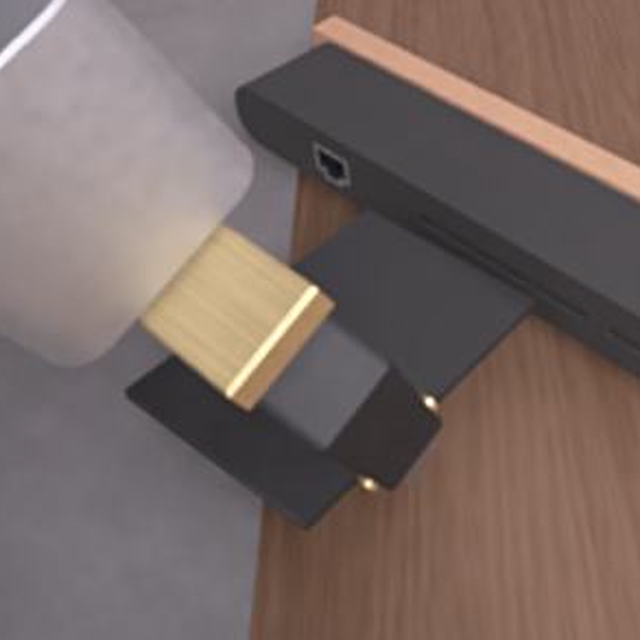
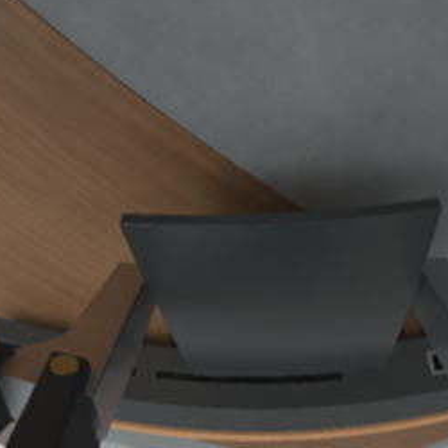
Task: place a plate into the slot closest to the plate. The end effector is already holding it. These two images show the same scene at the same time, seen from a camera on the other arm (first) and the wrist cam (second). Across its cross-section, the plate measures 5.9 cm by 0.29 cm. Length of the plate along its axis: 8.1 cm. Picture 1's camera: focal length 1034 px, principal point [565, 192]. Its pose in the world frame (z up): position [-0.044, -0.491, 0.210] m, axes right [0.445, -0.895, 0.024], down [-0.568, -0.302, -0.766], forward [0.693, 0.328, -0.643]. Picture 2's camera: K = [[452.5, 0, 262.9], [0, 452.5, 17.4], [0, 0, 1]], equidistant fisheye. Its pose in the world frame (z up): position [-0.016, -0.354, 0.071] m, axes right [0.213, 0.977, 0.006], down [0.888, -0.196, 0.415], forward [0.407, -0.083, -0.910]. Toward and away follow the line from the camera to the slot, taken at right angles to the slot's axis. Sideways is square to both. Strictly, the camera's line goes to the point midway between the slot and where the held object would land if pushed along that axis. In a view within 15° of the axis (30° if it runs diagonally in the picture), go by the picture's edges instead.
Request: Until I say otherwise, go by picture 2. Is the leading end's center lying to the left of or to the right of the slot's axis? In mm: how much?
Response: right, 12 mm
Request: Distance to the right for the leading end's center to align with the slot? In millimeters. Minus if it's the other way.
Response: -12
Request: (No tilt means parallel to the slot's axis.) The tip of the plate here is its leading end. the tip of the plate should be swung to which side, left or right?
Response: left
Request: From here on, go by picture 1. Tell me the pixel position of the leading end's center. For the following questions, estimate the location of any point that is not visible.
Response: [448, 256]
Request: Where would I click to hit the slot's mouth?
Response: [498, 264]
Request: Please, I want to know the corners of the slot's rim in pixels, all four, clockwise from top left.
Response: [419, 212], [586, 312], [585, 321], [419, 221]
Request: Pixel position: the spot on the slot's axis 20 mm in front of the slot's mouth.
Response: [446, 306]
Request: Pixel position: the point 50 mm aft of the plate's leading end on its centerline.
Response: [313, 370]
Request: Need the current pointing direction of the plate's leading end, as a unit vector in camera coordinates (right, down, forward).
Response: [0.57, -0.51, 0.64]
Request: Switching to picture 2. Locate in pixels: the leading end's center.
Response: [289, 371]
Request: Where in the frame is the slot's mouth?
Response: [249, 378]
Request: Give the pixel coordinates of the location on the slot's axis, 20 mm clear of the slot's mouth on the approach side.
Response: [247, 357]
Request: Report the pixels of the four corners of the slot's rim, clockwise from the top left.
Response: [157, 369], [341, 371], [342, 379], [156, 377]
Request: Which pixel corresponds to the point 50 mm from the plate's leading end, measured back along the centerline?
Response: [285, 300]
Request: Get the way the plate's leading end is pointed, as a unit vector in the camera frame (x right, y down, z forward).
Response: [0.06, 0.90, 0.43]
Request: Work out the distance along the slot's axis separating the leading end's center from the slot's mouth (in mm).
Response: 6 mm
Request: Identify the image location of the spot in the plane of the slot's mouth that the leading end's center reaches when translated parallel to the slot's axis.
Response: [288, 377]
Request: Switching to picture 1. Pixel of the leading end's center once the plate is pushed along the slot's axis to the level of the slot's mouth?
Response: [464, 244]
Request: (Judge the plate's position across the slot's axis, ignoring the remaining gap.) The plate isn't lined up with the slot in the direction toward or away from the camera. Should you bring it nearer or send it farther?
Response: Nearer
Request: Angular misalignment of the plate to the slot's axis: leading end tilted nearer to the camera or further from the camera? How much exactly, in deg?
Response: further, 3 degrees
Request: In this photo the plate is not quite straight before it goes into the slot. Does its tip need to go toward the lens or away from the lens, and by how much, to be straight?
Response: Toward the lens, 3°
